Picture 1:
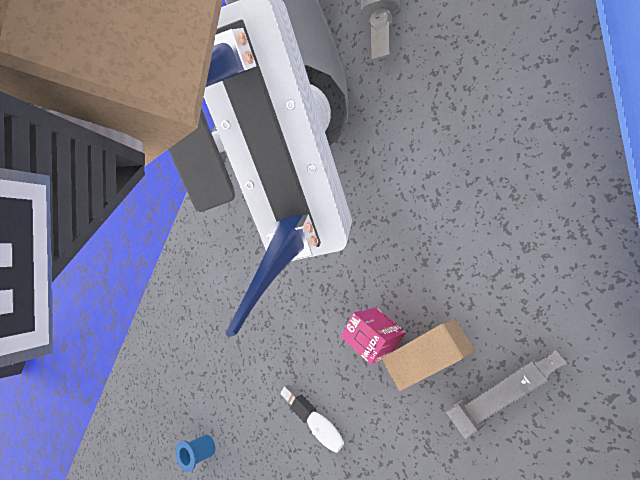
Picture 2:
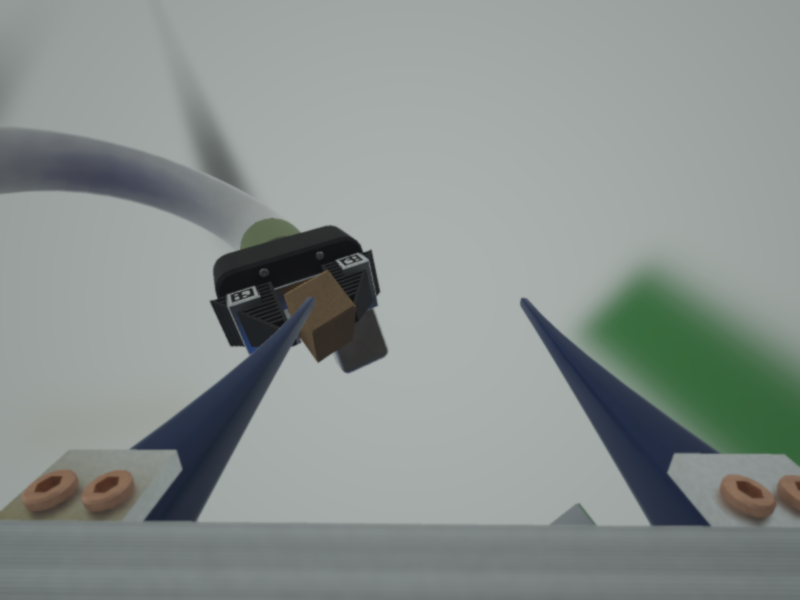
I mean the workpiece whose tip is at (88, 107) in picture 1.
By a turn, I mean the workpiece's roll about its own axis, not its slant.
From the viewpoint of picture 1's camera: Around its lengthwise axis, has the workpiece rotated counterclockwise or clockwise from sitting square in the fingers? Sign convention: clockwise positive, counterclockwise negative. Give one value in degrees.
12
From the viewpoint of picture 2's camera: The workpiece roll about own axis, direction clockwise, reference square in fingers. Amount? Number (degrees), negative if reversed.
-12
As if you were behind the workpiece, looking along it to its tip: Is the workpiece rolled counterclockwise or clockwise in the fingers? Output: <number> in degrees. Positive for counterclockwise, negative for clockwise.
-12
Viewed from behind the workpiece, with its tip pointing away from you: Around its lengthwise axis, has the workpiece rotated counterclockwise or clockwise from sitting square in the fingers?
clockwise
